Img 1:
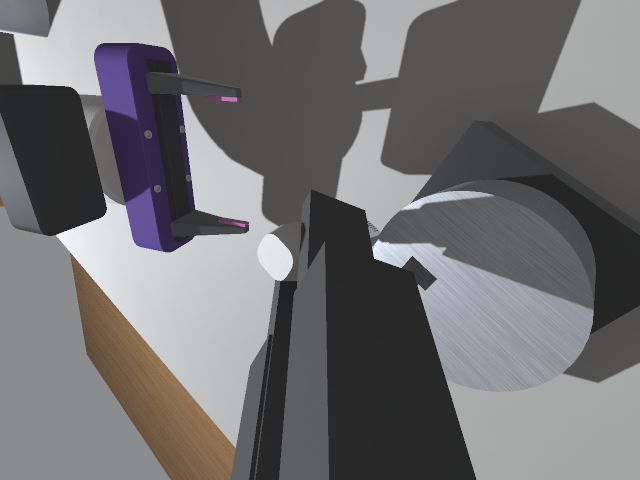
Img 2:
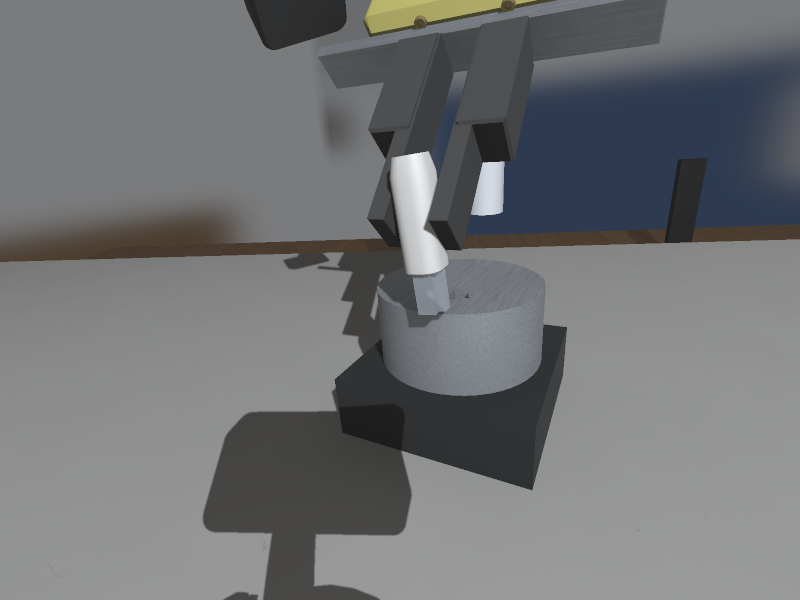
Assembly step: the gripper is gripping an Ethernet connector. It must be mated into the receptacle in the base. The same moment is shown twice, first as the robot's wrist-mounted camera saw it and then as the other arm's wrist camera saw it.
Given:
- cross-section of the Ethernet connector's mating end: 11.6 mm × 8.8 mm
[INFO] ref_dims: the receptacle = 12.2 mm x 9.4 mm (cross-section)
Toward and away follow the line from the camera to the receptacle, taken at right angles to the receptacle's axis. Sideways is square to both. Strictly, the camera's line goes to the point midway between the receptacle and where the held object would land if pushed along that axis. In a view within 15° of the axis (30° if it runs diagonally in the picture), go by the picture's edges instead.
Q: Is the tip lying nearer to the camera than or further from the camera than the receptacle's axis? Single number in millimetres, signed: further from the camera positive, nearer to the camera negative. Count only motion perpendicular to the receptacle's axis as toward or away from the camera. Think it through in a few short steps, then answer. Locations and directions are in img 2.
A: Img 2: tip at (433,309), receptacle at (458,294)
Img 1: tip at (367,230), receptacle at (418,273)
Let g be the gap along the axis, d the offset away from img 2's camera, and s the offset to the right in img 2
s ≈ -9.5 mm
In img 2 it looks -5.2 mm out along the axis: 0.93 g + 0.36 d + 0.01 s = -5.2
In img 1 it looks -24.9 mm across the axis (down is positive): 0.87 d + 0.49 s = -24.9
Solving: g = 3.5 mm, d = -23.3 mm
Answer: -23.3
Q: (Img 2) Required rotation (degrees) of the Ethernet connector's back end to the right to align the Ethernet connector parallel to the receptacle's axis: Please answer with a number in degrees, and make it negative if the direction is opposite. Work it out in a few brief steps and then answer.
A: Tip at (433,309)
50 mm back along its center line: (411,164)
If it were straight, that would be at (427,163)
The difference has a component of 16.1 px to the left
At about 3.15 px/mm, that's 16.1 / 3.15 = 5.1 mm
Its back end leans asin(5.1 / 50) = 6° that way, so its tip points to the right
Answer: +6
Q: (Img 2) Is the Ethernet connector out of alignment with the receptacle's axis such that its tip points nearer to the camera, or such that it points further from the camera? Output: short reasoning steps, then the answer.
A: If it were straight, the Ethernet connector would be seen about 67° from end-on
It's seen about 70° from end-on
Its back end leans 70 - 67 = 3° further from the camera, so its tip points nearer to the camera
Answer: nearer
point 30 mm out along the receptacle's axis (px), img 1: (379,303)
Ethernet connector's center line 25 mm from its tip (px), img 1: (332,240)
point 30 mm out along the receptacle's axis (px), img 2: (456,221)
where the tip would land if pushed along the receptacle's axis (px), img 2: (433,318)
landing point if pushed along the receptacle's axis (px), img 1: (372,228)
